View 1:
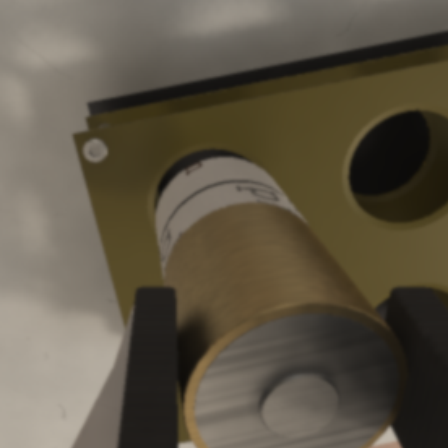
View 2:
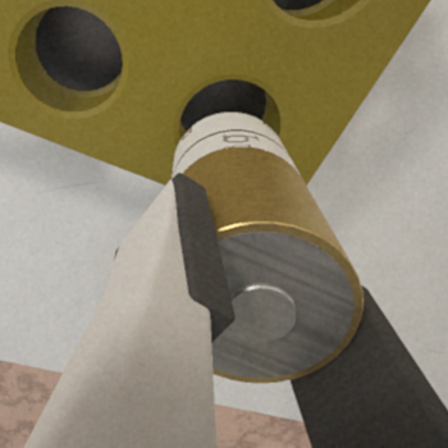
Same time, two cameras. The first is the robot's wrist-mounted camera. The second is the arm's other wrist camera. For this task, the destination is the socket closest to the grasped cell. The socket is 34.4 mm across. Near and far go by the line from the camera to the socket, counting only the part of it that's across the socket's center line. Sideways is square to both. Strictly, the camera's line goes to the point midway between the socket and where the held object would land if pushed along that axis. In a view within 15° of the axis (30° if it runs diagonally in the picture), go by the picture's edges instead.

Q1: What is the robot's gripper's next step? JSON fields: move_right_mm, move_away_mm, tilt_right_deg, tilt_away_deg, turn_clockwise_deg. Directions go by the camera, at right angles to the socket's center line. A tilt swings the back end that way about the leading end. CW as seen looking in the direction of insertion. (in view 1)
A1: {"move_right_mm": -1.3, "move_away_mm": 4.2, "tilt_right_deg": -5, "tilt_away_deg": -3, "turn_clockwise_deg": 0}
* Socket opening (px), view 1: (212, 205)
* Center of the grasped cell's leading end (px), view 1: (220, 218)
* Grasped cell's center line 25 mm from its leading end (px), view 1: (241, 269)
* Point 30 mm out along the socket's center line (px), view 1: (221, 253)
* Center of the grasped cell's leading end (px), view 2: (228, 165)
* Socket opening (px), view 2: (230, 129)
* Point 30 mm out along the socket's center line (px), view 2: (245, 172)
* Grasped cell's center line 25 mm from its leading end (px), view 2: (237, 205)
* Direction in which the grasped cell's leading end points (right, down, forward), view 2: [0.08, -0.34, 0.94]
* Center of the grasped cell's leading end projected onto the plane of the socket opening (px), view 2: (221, 138)
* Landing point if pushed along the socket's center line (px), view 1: (213, 191)
